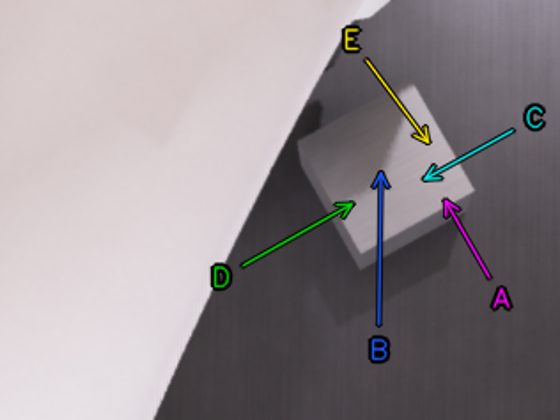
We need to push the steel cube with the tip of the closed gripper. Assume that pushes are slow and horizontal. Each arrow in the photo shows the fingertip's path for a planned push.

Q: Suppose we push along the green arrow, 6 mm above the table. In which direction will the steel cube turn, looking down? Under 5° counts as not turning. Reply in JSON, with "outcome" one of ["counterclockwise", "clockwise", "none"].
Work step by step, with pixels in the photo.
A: The push goes from (242, 265) to (351, 204).
In the photo, it goes mostly right.
The center of mass is at (384, 177). Projected to the push's height, it's at (383, 186).
The push's line passes through the center of mass.
Pushing right, through the center of mass, slides it with almost no turn.
Answer: {"outcome": "none"}
